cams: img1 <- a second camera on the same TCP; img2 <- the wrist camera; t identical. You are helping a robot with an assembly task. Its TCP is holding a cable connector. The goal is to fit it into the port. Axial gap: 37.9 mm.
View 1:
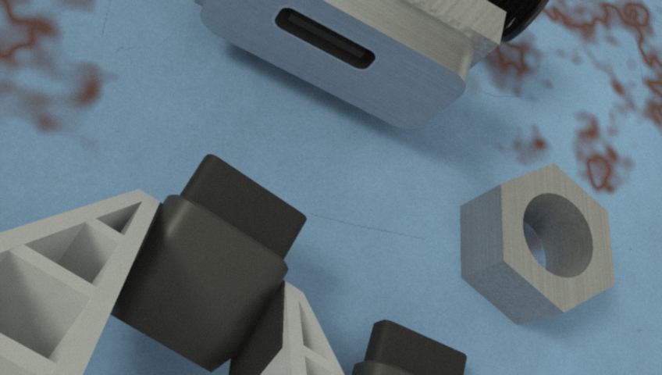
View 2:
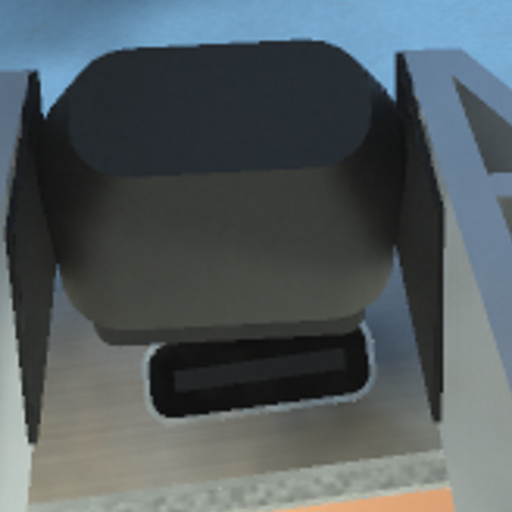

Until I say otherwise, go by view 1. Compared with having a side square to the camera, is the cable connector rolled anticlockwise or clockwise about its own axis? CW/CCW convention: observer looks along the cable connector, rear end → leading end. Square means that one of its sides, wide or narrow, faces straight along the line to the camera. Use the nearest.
Clockwise
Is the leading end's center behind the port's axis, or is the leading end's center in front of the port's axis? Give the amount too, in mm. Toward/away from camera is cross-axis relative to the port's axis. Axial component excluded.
0 mm
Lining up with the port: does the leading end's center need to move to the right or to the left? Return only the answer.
Right
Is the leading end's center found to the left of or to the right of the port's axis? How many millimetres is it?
Left, 3 mm
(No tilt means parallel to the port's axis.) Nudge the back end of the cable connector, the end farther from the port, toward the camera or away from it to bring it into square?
Toward the camera
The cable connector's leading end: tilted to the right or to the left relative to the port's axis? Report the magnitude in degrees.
Right, 11.1 degrees
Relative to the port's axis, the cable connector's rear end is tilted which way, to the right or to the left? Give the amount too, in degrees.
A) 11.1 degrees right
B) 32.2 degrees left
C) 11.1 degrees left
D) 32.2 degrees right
C
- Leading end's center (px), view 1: x=256, y=187
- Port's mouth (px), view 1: x=325, y=39
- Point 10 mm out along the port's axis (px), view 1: x=312, y=76
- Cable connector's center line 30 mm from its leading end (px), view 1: x=167, y=333
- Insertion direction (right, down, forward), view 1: [0.26, -0.85, 0.46]
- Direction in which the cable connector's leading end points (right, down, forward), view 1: [0.48, -0.83, 0.30]
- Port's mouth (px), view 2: x=258, y=369
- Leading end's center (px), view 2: x=229, y=300
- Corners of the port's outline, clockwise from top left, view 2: x=145, y=347, x=362, y=316, x=372, y=391, x=153, y=421
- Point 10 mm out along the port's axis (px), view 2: x=243, y=355
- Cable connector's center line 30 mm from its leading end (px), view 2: x=220, y=122
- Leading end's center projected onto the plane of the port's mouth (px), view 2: x=286, y=363
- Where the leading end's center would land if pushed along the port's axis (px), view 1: x=313, y=33
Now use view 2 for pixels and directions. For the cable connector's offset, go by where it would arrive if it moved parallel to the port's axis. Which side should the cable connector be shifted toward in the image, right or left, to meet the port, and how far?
Left, 3 mm
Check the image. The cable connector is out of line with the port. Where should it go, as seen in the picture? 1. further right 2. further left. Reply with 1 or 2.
2
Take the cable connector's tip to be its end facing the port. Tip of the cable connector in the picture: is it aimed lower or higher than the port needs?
lower
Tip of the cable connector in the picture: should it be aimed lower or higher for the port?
higher
